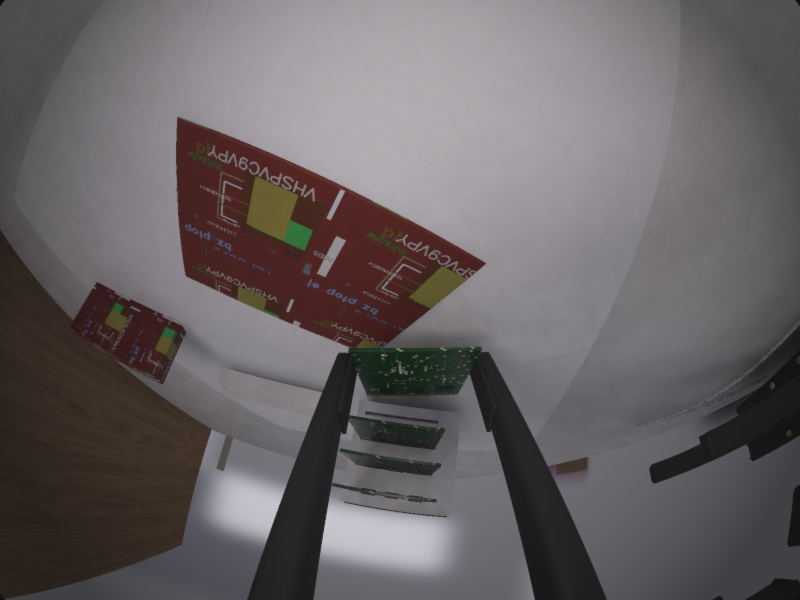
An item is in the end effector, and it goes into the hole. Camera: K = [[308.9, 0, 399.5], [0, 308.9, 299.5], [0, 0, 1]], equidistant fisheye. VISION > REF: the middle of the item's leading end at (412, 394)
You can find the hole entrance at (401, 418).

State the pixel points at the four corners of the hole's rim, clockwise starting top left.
(365, 411), (438, 420), (438, 424), (364, 414)
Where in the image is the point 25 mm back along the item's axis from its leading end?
(413, 380)
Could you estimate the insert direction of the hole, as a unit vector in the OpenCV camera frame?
[0.01, 0.60, 0.80]
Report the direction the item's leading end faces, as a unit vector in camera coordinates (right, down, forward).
[0.02, 0.54, 0.84]
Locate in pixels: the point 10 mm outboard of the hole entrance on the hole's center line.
(401, 414)
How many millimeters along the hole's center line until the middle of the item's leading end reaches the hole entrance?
Can't tell exactly from nearly end-on: about 39 to 61 mm. A side view would help.
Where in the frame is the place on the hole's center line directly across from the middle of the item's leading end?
(400, 397)
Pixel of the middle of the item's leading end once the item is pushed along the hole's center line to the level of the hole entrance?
(410, 416)
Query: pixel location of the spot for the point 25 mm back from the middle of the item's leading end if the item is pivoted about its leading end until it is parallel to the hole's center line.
(413, 377)
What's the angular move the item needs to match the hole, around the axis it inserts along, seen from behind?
8.4 degrees clockwise
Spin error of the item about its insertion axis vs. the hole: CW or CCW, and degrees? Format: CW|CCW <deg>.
CCW 8.4
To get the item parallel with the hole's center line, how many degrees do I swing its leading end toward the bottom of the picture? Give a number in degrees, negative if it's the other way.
3.8
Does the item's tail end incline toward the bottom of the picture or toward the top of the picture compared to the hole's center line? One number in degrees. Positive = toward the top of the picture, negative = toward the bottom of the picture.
-3.8
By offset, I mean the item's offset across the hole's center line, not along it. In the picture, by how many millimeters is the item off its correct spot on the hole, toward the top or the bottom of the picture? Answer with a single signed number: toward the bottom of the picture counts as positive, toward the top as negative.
-1 mm
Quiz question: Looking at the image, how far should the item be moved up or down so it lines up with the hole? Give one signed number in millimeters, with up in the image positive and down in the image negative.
-1 mm
